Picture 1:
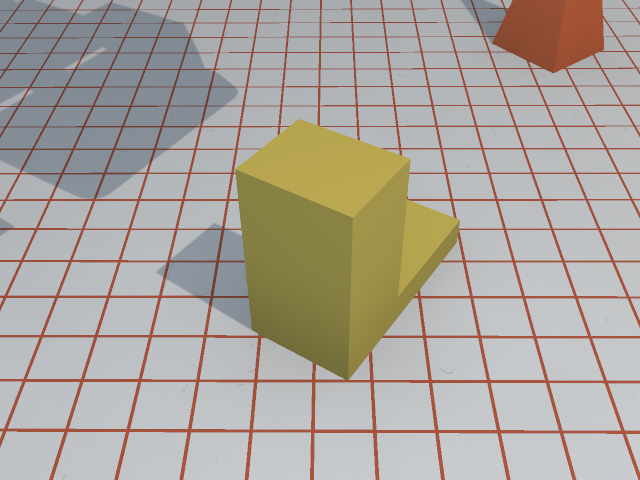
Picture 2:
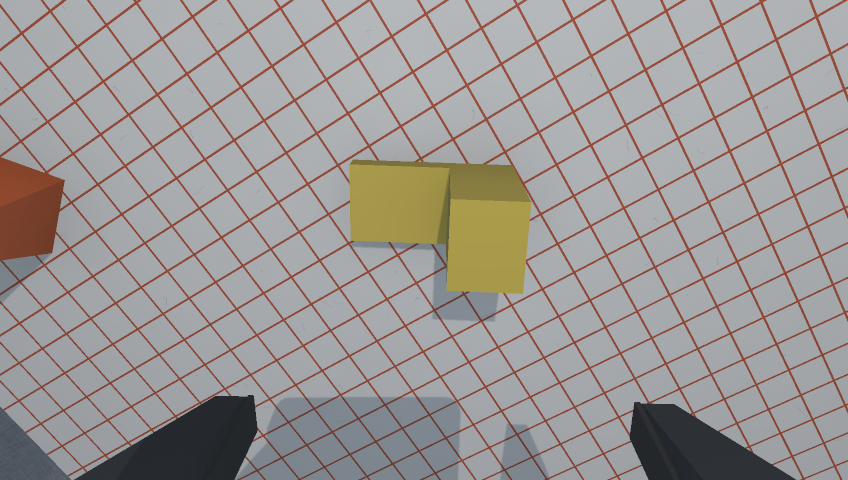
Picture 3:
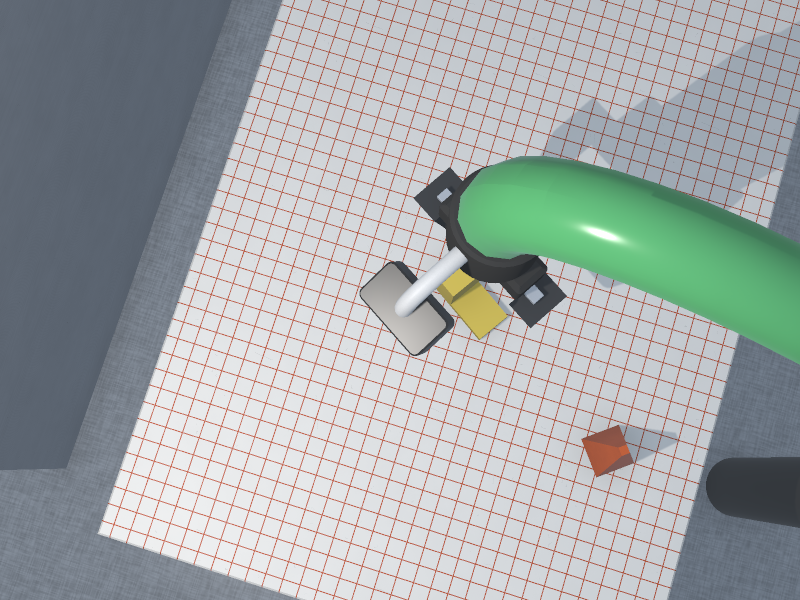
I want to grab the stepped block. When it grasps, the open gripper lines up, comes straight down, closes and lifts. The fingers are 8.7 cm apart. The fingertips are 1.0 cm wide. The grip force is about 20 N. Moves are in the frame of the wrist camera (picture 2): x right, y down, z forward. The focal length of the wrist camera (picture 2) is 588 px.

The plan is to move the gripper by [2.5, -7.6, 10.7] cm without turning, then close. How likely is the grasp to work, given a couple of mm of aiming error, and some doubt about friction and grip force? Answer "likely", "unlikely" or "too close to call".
too close to call
